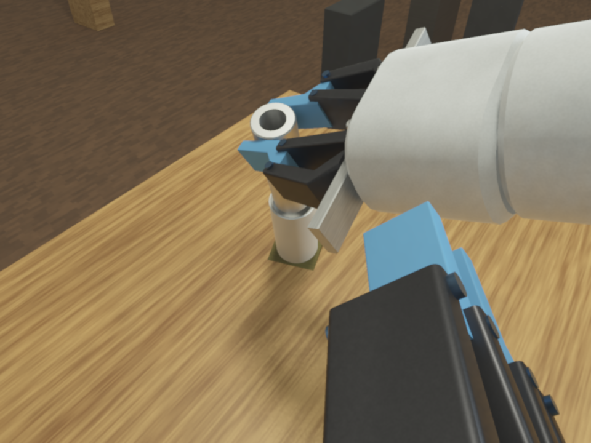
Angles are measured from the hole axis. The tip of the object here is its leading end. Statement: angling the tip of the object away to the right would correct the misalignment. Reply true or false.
false

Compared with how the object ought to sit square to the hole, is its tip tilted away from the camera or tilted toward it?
Away from the camera
